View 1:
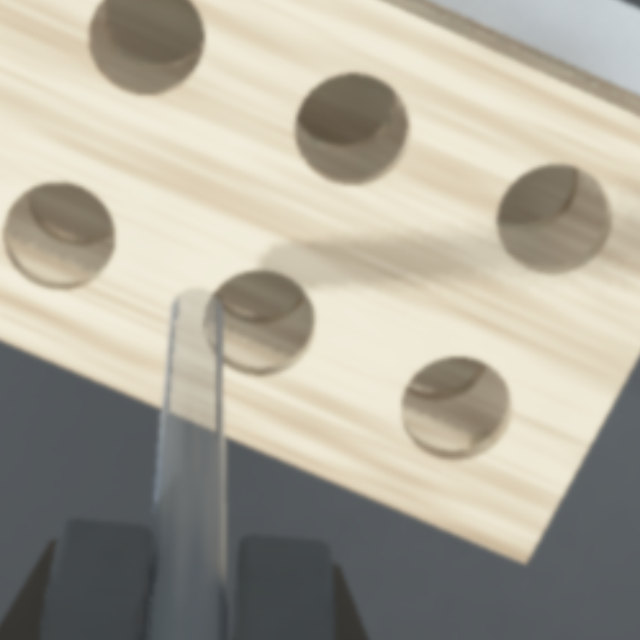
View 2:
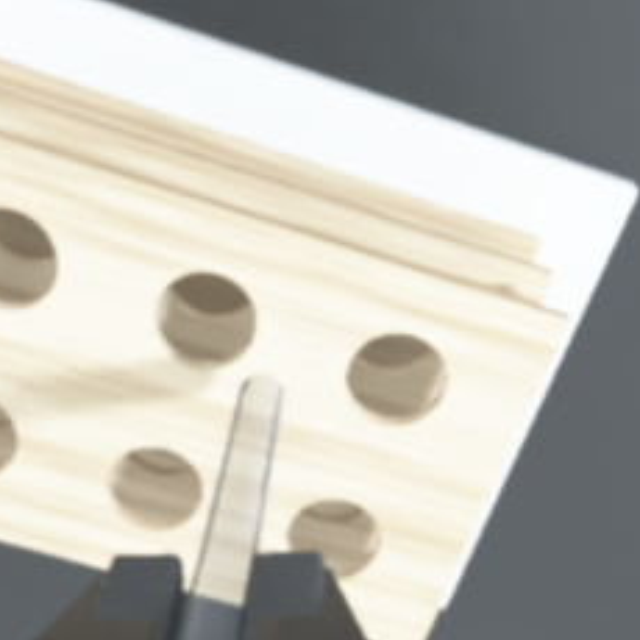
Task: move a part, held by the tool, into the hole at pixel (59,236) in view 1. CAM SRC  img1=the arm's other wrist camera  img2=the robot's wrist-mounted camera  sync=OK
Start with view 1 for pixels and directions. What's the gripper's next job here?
Tilt the part's rear end 3 degrees left and 3 degrees towards the camera, pivoting on its tip. Move the part 0.018 m left. Then slide it straight in.

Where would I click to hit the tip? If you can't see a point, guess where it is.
(196,312)

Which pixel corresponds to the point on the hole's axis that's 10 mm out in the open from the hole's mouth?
(45,265)

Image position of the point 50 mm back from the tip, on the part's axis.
(186,601)

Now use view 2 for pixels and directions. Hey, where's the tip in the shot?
(261,394)

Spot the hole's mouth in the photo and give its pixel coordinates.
(396,380)

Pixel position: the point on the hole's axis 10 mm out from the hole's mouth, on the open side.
(399,413)

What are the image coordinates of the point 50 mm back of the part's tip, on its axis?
(219,595)

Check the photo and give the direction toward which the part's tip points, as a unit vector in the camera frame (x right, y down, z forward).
[0.05, -0.51, 0.86]

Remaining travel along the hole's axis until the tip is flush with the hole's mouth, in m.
0.011 m

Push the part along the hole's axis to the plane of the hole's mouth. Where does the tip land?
(265,358)

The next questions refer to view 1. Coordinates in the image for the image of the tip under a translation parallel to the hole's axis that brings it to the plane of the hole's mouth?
(200,276)
